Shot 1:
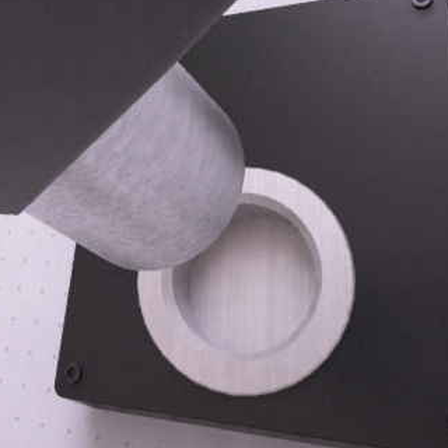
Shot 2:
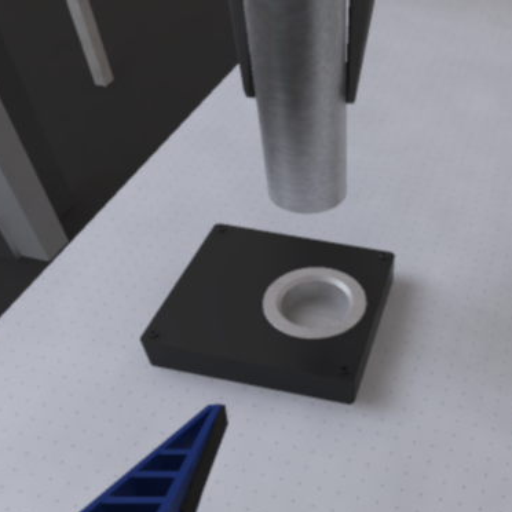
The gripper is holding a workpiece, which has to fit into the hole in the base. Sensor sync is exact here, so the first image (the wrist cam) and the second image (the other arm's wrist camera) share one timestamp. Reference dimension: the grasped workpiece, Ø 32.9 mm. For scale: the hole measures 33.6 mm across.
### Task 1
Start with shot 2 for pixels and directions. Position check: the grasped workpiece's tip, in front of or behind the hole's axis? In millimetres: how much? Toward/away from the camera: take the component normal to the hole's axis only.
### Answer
Behind, 6.2 mm
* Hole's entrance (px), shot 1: [236, 272]
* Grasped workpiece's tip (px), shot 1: [152, 175]
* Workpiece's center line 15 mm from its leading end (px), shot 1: [111, 141]
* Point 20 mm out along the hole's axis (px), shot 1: [201, 245]
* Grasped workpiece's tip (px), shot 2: [307, 190]
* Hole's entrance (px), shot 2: [314, 300]
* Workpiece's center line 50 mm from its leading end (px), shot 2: [299, 59]
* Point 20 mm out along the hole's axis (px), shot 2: [312, 267]
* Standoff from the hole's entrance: 55.3 mm
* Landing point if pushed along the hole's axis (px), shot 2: [315, 292]
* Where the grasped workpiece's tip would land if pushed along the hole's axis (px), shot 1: [262, 265]
